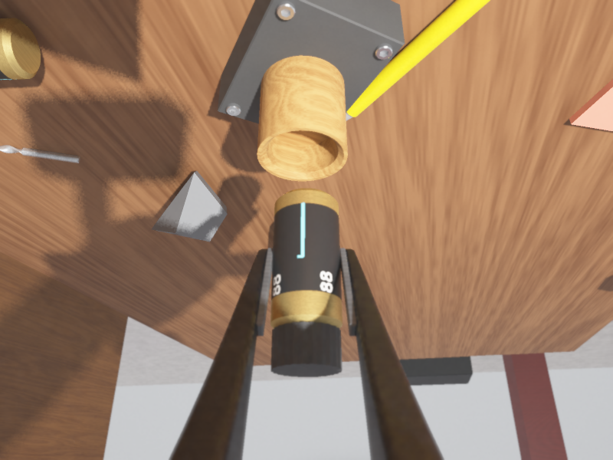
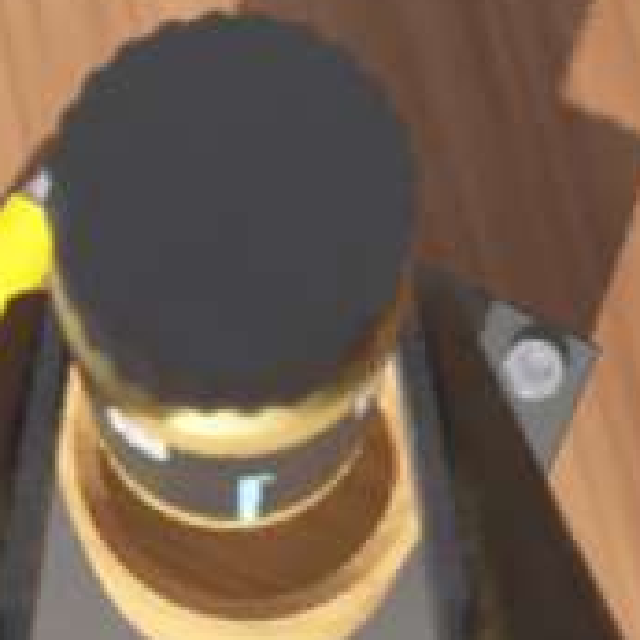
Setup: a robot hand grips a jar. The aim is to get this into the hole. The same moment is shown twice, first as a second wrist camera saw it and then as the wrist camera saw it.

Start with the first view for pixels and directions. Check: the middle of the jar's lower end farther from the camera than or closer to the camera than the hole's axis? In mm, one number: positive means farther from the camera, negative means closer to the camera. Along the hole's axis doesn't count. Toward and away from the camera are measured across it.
1
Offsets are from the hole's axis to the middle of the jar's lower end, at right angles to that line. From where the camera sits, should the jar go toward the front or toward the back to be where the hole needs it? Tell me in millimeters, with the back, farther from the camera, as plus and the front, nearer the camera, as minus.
-1 mm
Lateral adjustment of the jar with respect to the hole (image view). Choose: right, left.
Left
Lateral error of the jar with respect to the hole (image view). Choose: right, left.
Right
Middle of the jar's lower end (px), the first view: x=306, y=201
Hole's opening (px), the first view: x=302, y=156
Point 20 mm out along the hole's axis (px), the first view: x=302, y=203
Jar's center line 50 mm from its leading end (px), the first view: x=306, y=343
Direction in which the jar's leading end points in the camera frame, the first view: [0.00, -0.89, 0.45]
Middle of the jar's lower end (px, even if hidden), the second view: x=232, y=386
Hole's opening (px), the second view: x=249, y=435
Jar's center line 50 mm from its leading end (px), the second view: x=231, y=226
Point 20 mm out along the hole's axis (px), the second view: x=251, y=391
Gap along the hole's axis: 19 mm
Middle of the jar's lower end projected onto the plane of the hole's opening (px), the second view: x=232, y=428
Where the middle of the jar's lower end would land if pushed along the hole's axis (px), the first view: x=306, y=157
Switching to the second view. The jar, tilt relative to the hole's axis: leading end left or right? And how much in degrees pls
0.0°
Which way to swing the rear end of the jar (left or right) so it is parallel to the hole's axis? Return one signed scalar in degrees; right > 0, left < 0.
0.0
